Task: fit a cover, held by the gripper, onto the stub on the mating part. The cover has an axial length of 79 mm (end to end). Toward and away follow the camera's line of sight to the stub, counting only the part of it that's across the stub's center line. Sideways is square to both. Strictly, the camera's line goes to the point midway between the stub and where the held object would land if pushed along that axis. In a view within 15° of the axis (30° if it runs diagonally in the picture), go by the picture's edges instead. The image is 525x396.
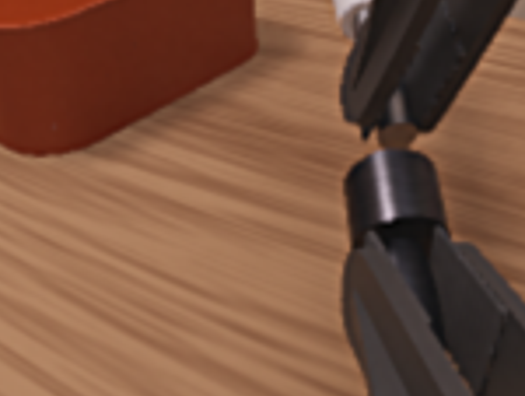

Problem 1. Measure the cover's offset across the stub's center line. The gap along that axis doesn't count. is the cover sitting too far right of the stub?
no
